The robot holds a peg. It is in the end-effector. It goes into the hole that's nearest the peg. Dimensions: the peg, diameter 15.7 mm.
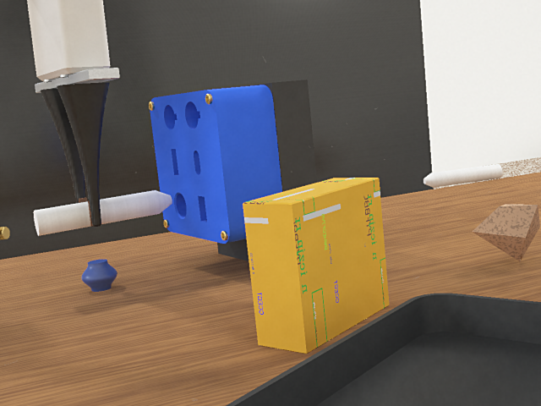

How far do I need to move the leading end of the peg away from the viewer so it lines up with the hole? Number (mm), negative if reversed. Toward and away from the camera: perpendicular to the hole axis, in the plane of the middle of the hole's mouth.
0.5

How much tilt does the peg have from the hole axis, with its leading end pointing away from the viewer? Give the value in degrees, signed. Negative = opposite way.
-7

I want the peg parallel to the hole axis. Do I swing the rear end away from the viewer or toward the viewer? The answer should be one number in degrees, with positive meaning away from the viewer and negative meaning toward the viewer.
-7
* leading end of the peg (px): [170, 199]
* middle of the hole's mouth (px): [180, 205]
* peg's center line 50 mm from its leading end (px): [95, 212]
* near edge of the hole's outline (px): [185, 204]
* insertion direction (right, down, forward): [0.83, -0.16, 0.53]
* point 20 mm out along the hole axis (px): [152, 210]
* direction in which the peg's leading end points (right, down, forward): [0.89, -0.17, 0.42]
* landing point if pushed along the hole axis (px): [179, 198]
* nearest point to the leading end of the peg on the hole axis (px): [171, 207]
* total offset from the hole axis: 5.1 mm
